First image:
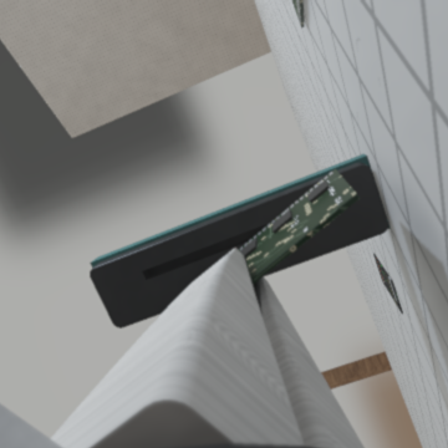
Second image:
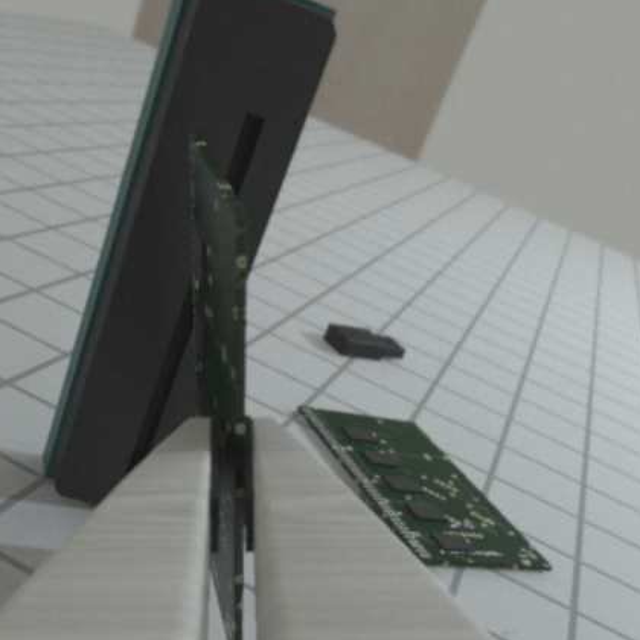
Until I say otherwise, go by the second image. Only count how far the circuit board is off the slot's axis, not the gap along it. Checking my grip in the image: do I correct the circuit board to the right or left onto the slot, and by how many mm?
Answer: Right, 0.7 mm
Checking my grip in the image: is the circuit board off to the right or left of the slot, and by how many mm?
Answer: Left, 0.7 mm
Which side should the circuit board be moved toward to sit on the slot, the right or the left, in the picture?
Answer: right
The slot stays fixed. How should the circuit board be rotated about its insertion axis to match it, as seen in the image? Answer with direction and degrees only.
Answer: clockwise 19 degrees
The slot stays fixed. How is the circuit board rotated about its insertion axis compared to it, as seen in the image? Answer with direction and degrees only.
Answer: counterclockwise 19 degrees
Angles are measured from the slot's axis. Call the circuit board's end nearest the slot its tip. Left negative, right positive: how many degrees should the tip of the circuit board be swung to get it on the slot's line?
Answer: -2°
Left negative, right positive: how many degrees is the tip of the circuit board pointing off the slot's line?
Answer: 2°
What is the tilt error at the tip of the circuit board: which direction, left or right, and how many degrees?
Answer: Right, 2°
